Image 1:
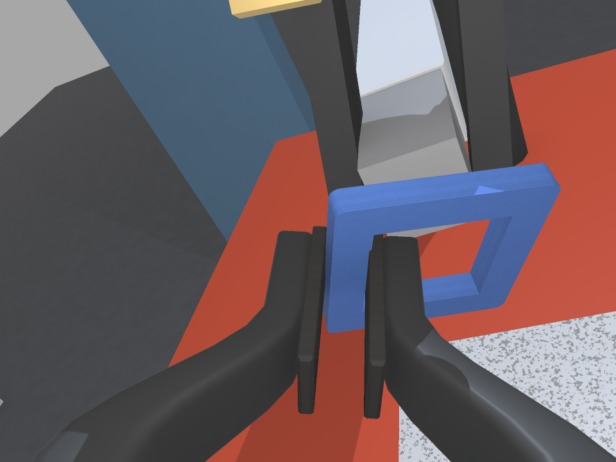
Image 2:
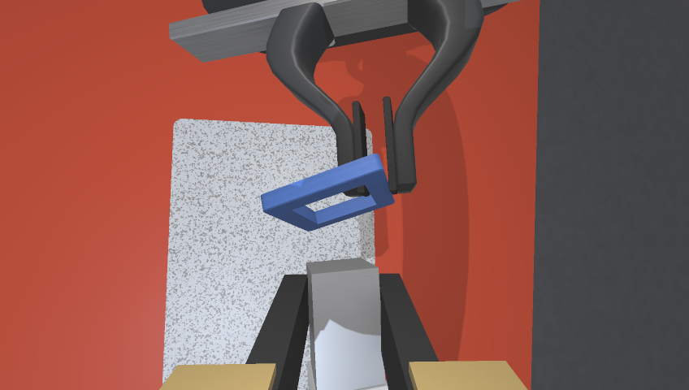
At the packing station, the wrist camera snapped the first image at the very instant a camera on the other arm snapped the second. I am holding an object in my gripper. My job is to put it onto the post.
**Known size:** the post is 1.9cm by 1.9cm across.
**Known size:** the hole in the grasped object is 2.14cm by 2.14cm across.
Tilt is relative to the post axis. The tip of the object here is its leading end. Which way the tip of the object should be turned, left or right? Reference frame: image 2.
It should be turned to the left.
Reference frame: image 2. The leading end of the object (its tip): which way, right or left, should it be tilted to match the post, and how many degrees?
Left, 11°
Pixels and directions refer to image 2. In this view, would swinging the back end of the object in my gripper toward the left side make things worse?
Yes
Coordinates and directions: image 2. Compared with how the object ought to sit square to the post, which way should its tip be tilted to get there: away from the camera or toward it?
Away from the camera
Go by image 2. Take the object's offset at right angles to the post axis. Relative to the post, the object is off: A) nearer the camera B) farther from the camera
A
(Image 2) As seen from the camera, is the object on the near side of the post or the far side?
near
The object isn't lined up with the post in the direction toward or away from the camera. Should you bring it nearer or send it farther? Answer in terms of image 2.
Farther
